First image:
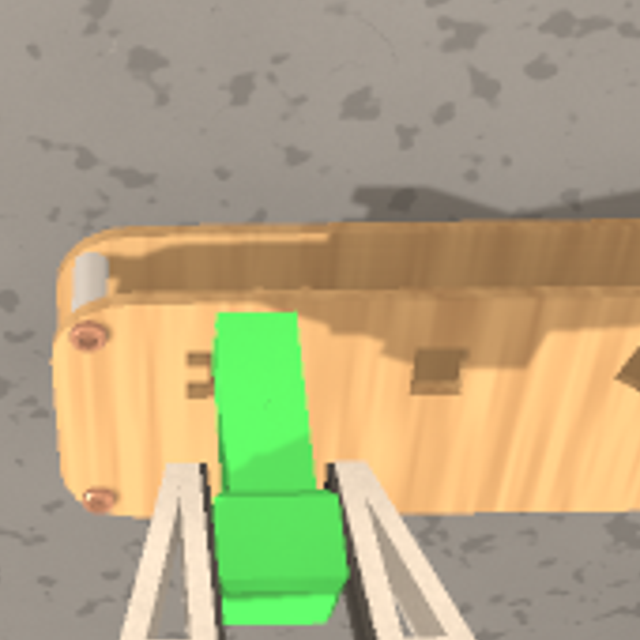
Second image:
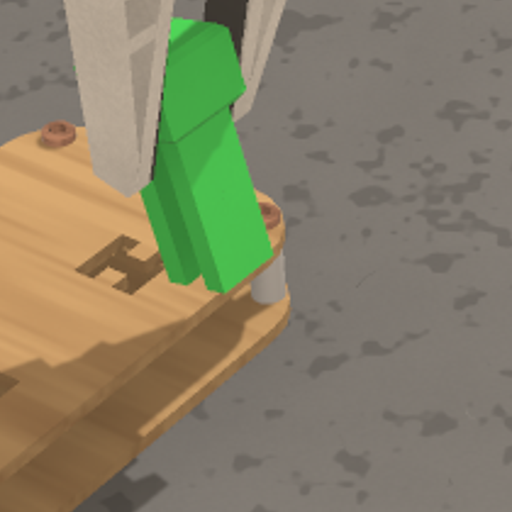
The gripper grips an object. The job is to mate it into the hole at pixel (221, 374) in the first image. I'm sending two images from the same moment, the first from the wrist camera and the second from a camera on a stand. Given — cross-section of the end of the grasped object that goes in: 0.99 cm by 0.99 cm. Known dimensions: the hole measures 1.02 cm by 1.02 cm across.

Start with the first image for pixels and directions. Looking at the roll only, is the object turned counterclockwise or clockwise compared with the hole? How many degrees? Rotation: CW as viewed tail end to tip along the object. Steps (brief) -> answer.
Across its tip, its midline runs from [214, 331] to [292, 330]
Matched to the hole, that would run from [214, 331] to [292, 329]
So it's rolled about 2° clockwise
Answer: clockwise, 2 degrees
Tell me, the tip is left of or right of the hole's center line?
right
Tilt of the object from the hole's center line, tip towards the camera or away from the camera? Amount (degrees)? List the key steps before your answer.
If it were straight, the object would be seen about 49° from end-on
It's seen about 63° from end-on
Its tail end leans 63 - 49 = 14° away from the camera, so its tip points towards the camera
Answer: towards, 14 degrees
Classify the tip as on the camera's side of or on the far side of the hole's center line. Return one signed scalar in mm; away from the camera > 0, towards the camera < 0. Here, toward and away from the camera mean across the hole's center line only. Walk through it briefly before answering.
The first image: tip at [253, 330], hole at [221, 374]
The second image: tip at [222, 268], hole at [126, 264]
Let g be the gap along the axis, d the offset away from the first image's camera, and s the offset to the right in the first image
s ≈ 4.7 mm
In the first image it looks -5.1 mm out along the axis: 0.78 g + 0.63 d - 0.01 s = -5.1
In the second image it looks 12.2 mm across the axis (right is positive): -0.77 d - 0.64 s = 12.2
Solving: g = 9.5 mm, d = -19.8 mm
Answer: -19.8
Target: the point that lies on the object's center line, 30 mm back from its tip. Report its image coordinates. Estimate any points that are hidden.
[275, 578]
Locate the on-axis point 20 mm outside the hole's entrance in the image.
[229, 499]
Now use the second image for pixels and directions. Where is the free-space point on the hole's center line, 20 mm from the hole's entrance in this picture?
[111, 142]
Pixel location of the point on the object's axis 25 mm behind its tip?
[167, 98]
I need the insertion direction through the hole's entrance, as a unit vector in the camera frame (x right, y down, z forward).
[-0.02, 0.76, 0.65]
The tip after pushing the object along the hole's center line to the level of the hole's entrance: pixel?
[227, 325]
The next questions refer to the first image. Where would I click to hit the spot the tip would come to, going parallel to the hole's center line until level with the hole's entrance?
[248, 275]
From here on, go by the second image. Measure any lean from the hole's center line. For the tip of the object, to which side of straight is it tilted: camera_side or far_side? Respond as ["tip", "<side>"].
["tip", "camera_side"]
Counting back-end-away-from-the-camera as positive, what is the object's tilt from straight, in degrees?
9 degrees
